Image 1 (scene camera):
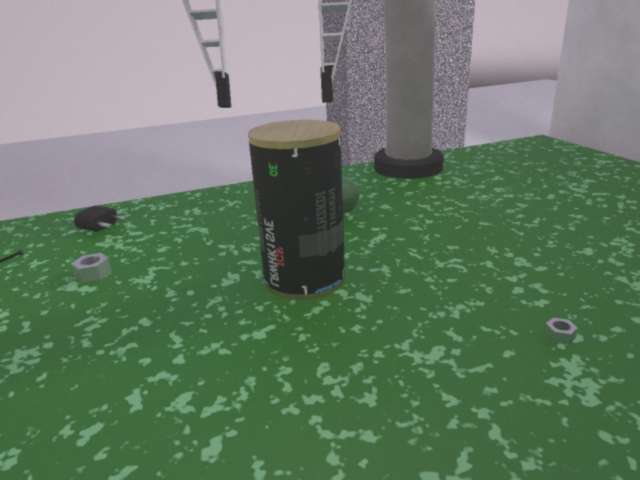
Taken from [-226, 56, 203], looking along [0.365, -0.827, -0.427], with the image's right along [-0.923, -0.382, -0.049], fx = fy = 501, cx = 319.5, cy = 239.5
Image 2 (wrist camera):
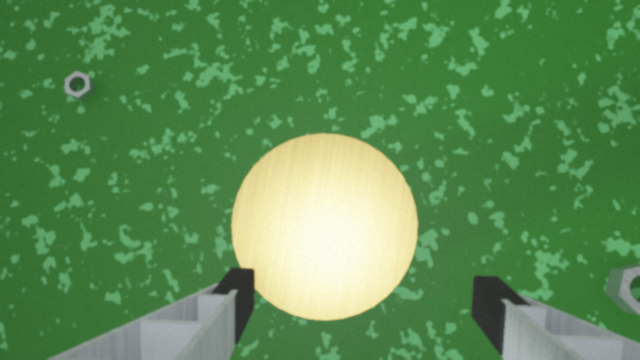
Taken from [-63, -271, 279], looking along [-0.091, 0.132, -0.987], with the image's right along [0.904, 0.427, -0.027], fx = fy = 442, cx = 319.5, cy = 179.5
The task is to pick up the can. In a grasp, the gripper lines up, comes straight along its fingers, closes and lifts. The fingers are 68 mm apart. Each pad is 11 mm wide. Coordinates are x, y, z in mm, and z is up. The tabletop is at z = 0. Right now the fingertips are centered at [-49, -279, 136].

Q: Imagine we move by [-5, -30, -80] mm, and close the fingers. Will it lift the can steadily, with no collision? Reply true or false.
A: false

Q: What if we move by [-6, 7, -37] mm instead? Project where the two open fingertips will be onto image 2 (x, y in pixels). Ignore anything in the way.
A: [264, 258] and [433, 264]

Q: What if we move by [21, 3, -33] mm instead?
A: [321, 297] and [498, 303]

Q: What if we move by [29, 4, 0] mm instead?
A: [341, 318] and [563, 327]

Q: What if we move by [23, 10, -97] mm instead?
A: [332, 275] and [461, 279]
